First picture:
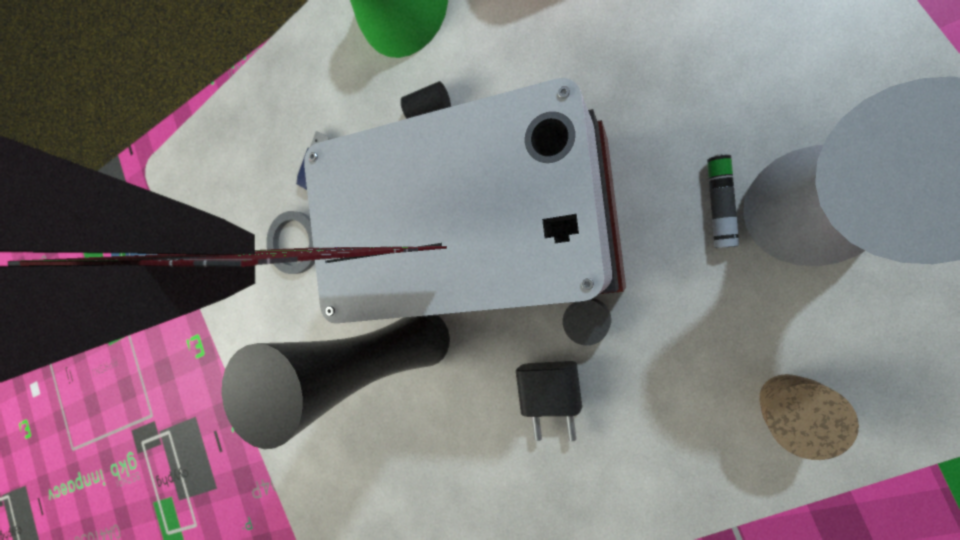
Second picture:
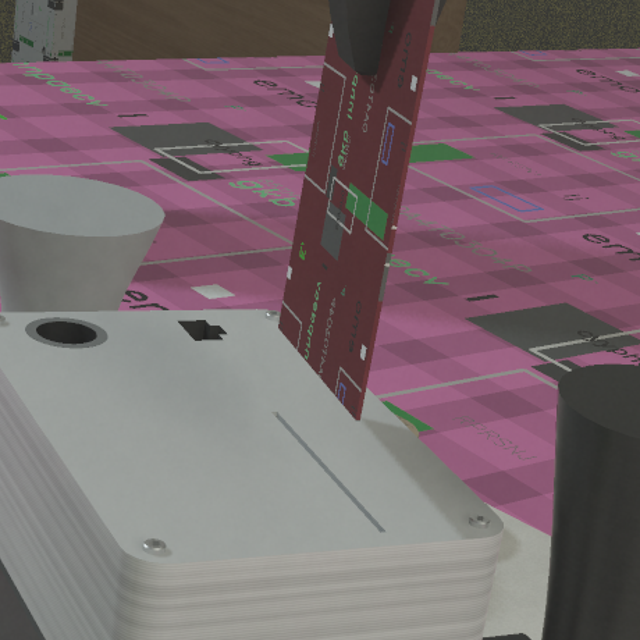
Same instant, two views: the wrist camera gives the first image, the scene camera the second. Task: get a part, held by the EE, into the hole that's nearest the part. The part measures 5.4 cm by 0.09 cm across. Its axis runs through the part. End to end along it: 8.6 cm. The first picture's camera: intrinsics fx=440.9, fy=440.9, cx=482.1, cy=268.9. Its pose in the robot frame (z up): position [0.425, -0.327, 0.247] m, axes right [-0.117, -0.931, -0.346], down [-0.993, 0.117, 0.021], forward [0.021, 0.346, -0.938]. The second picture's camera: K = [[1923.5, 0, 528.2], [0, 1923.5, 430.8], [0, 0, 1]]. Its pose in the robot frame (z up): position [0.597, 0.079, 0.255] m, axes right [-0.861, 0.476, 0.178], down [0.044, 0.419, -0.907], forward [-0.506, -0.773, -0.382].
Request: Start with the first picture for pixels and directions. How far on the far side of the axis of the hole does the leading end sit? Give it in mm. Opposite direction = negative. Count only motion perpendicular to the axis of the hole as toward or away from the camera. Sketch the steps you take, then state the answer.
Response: The first picture: leading end at [375, 248], hole at [380, 253]
The second picture: leading end at [316, 372], hole at [325, 468]
Let g be the gap along the axis, d the offset away from the first picture's camera, and s the offset downward in the first picture
s ≈ -2.0 mm
In the first picture it looks 1.6 mm out along the axis: 0.55 g + 0.84 d + 0.01 s = 1.6
In the second picture it looks 18.5 mm out along the axis: 0.91 g - 0.4 d + 0.13 s = 18.5
Solving: g = 16.7 mm, d = -9.0 mm
Answer: -9.0
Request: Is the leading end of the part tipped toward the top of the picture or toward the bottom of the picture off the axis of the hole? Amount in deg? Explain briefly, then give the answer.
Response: Leading end at [375, 248]
50 mm back along its center line: [271, 254]
If it were straight, that would be at [260, 243]
The difference has a component of 10.6 px toward the bottom of the picture
At about 4.06 px/mm, that's 10.6 / 4.06 = 2.6 mm
Its back end leans asin(2.6 / 50) = 3° that way, so its leading end points toward the top of the picture
Answer: Up, 3°
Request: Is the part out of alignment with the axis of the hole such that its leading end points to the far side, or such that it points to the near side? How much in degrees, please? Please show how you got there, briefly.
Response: If it were straight, the part would be seen about 34° from end-on
It's seen about 30° from end-on
Its back end leans 34 - 30 = 4° to the near side, so its leading end points to the far side
Answer: Far side, 4°
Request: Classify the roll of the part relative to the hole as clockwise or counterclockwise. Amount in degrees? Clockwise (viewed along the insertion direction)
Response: Clockwise, 7°
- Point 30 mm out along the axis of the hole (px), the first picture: [329, 252]
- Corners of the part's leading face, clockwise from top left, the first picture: [314, 247], [443, 246], [443, 248], [314, 249]
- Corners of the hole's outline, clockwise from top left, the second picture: [273, 414], [279, 414], [384, 529], [378, 529]
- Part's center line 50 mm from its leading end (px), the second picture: [361, 123]
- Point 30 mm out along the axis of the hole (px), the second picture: [347, 327]
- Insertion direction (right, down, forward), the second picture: [-0.18, 0.91, 0.38]
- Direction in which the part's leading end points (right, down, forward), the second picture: [-0.20, 0.93, 0.30]
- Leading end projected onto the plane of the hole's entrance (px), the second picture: [305, 448]
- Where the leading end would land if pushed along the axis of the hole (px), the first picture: [400, 249]
